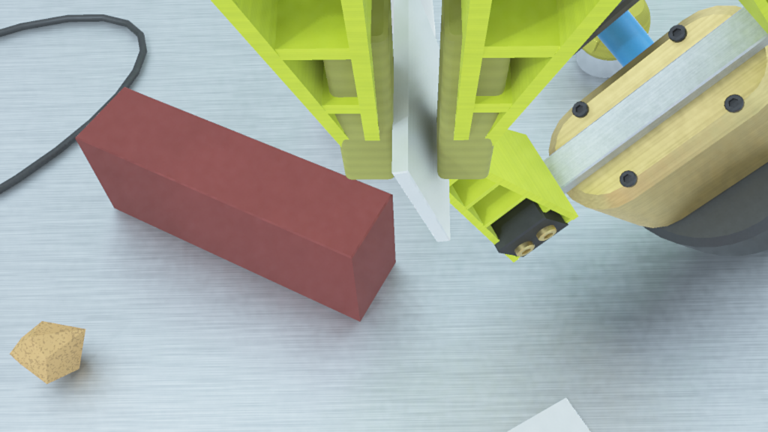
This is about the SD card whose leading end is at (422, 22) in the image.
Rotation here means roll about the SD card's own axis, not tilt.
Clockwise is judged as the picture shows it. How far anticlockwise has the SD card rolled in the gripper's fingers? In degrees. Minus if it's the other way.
15
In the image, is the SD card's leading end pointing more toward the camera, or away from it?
away
